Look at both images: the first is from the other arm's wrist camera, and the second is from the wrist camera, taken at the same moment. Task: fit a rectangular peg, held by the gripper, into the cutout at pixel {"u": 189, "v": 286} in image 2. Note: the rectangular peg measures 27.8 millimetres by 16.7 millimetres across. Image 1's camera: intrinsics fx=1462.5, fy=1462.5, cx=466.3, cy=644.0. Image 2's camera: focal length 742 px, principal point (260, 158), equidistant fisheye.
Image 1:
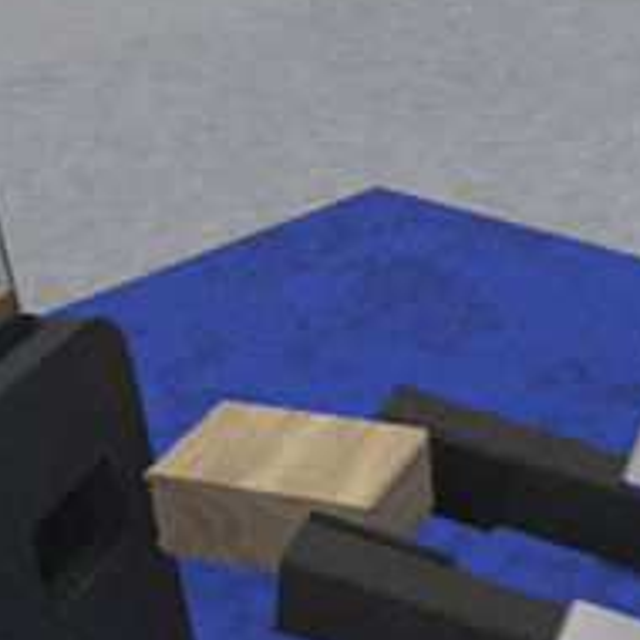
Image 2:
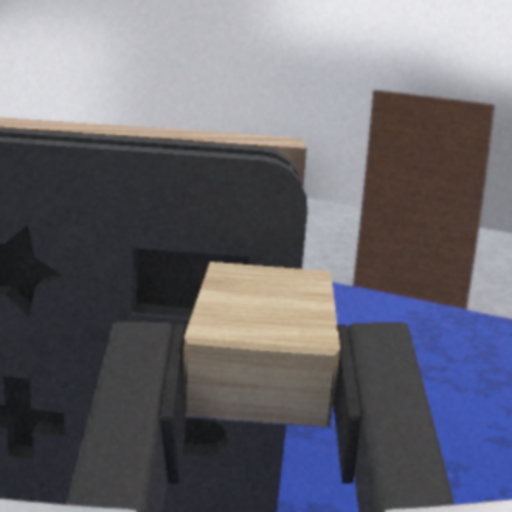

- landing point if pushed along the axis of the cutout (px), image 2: (266, 281)
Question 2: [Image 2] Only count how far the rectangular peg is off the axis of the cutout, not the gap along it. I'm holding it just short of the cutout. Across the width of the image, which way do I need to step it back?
To the left.
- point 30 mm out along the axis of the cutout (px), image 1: (236, 549)
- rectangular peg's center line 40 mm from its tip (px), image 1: (387, 505)
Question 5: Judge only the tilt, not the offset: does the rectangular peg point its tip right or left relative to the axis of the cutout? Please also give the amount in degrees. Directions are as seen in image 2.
right, 4°
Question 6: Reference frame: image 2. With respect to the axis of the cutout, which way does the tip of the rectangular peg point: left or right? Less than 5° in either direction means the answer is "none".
none
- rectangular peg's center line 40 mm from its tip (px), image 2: (259, 378)
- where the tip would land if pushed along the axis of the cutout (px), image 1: (131, 469)
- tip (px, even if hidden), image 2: (268, 298)
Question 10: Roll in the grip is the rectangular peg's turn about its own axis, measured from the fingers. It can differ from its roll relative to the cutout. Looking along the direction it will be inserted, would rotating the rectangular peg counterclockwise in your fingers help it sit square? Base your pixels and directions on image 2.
Yes
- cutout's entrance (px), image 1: (83, 534)
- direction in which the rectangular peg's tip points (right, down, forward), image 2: [0.05, -0.19, 0.98]
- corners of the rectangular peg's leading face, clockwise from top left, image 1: (146, 473), (217, 406), (228, 474), (160, 544)
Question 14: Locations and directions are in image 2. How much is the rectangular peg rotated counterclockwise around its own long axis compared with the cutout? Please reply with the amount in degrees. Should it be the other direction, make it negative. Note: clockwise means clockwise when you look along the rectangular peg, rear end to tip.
1
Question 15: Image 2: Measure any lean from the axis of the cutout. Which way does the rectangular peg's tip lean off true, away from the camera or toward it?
Toward
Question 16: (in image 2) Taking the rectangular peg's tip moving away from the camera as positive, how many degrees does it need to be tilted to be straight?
2°
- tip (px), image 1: (189, 474)
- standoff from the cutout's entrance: 12 mm
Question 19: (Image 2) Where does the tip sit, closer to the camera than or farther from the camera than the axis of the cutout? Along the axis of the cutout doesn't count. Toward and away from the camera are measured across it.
closer
